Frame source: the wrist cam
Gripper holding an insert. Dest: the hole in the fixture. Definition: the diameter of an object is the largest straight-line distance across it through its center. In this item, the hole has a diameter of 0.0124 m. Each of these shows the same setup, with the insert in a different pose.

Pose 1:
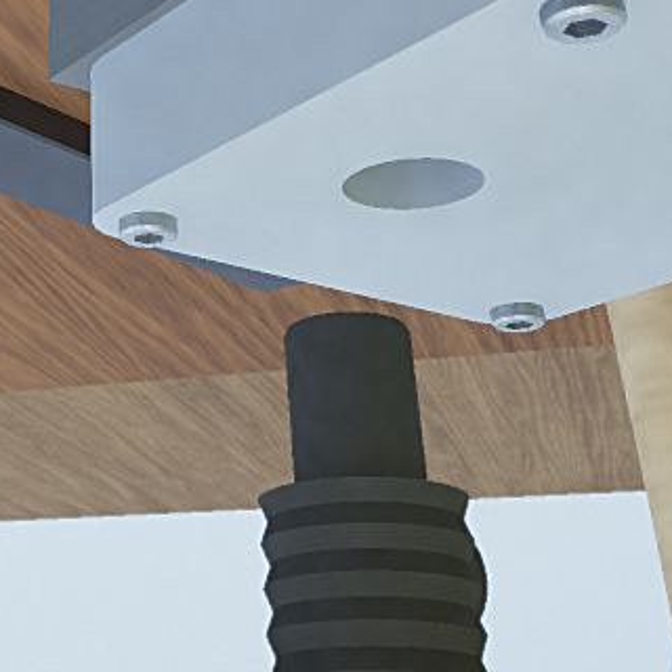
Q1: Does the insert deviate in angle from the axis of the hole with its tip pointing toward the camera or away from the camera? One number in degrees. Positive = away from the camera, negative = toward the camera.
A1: 1.5
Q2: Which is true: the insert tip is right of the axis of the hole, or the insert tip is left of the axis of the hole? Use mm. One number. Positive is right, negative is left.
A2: -7.2
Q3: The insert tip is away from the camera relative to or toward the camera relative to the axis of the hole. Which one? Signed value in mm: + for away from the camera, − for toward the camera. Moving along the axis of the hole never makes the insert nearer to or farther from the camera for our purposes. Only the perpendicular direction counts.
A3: 5.8
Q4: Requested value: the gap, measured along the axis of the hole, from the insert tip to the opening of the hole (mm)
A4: 11.0 mm

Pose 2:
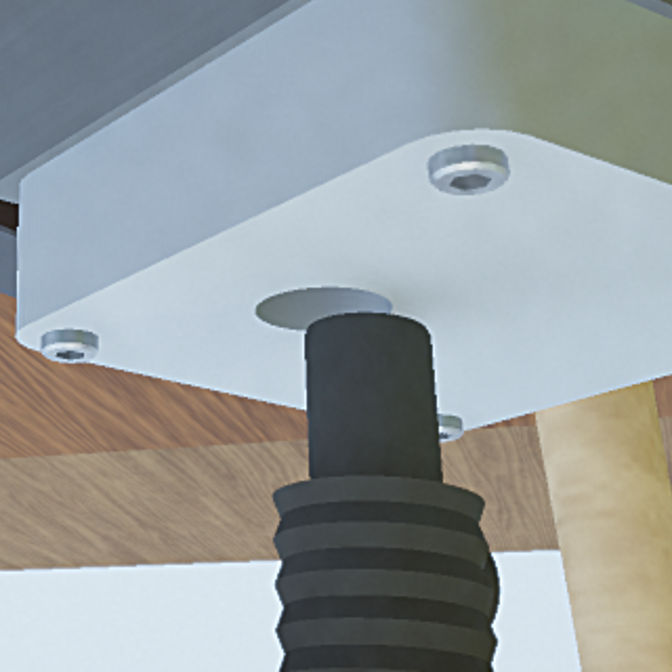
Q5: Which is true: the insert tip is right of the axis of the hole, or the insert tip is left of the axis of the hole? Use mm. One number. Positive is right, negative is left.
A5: 3.7
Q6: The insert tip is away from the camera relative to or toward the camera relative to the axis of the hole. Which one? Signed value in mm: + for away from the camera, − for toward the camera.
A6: -1.5
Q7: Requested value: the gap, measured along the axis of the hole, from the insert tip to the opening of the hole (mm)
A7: 2.6 mm

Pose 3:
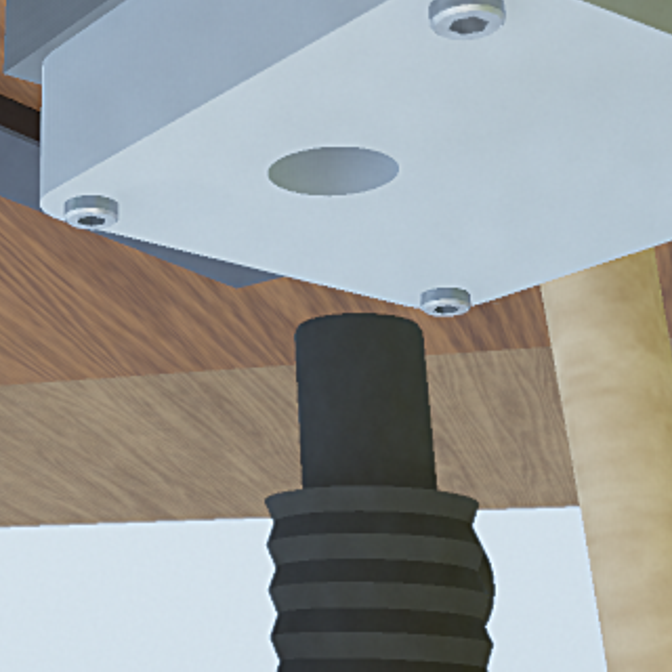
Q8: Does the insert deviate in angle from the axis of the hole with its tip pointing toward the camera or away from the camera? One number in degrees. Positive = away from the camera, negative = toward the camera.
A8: -2.3
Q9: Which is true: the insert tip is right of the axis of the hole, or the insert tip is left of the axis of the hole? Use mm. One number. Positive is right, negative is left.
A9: 1.0
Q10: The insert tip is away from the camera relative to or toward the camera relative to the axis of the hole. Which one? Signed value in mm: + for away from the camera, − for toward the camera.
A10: -4.1
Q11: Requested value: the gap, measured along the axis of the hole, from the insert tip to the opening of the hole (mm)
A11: 16.4 mm

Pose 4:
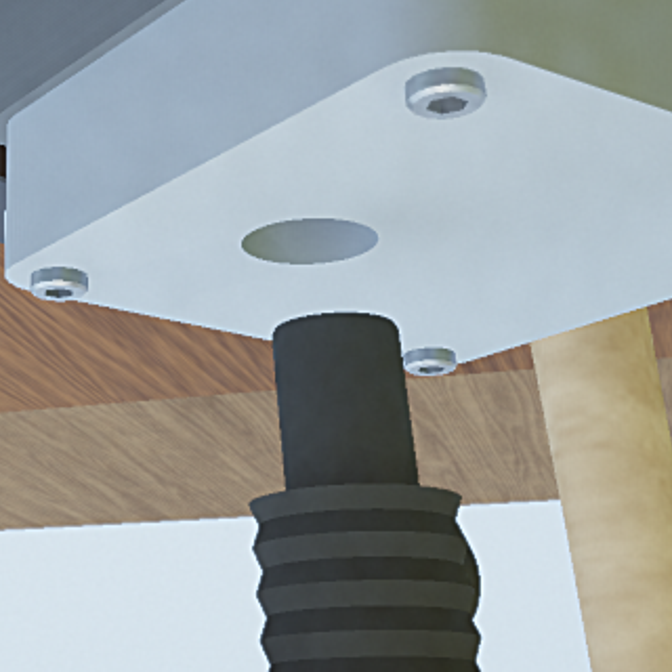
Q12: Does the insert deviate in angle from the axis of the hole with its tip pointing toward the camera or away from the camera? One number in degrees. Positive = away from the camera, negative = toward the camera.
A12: -1.8
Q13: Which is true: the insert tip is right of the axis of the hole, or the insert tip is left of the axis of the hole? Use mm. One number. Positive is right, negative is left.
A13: 1.4
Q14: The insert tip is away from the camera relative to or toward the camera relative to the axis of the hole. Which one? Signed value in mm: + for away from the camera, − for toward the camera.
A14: -0.7
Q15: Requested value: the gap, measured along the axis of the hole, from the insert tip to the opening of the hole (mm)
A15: 8.2 mm

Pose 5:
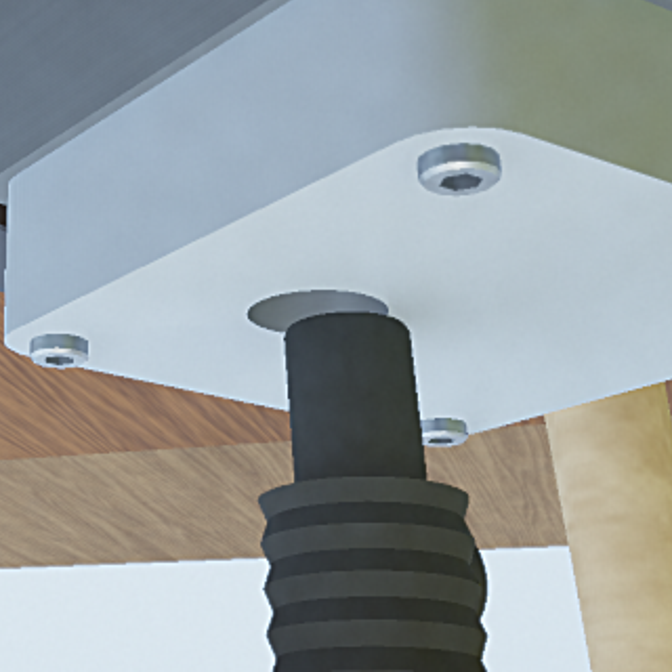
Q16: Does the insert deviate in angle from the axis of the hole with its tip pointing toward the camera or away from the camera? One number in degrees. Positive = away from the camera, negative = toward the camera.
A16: 0.0
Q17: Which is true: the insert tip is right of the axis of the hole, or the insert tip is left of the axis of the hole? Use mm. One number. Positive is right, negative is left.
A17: 2.4
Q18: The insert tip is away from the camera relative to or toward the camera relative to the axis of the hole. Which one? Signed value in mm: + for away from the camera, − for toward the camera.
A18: 1.8
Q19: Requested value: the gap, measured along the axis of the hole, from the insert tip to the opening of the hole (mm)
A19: 1.1 mm
